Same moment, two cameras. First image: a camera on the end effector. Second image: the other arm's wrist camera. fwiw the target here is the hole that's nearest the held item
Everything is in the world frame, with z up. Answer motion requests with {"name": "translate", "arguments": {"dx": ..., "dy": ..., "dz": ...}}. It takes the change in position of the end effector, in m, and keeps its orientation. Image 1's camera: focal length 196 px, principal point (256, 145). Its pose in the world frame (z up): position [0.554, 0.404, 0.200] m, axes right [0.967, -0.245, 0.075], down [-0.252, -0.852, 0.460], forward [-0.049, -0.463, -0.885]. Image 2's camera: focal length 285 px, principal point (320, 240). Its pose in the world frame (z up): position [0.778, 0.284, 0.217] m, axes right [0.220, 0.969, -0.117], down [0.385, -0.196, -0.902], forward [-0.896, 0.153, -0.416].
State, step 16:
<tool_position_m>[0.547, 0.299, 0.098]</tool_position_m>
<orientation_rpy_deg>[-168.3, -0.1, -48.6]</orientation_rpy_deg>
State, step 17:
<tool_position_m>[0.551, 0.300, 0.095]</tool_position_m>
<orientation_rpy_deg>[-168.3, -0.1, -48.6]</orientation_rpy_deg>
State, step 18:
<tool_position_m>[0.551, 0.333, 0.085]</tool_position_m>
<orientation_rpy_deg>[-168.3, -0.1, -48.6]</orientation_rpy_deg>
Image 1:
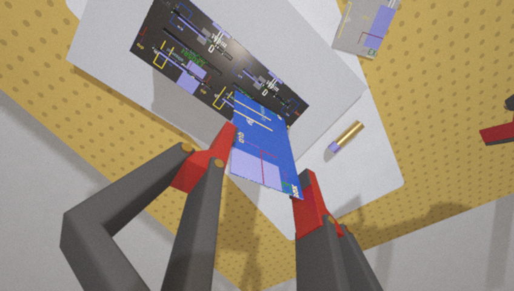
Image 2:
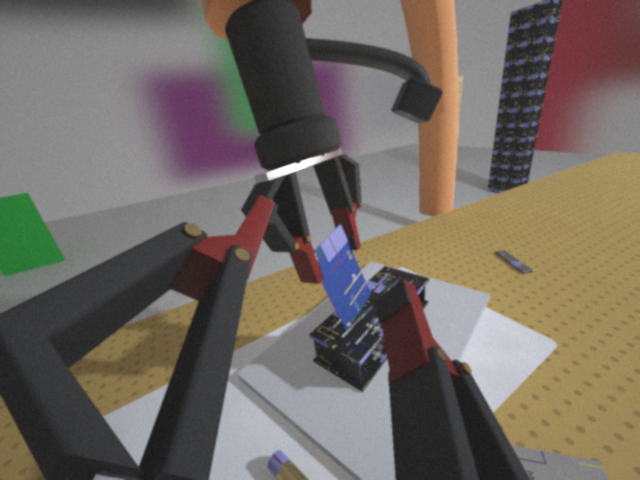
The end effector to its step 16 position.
{"name": "translate", "arguments": {"dx": -0.004, "dy": -0.034, "dz": 0.013}}
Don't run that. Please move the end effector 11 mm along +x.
{"name": "translate", "arguments": {"dx": 0.011, "dy": 0.000, "dz": 0.000}}
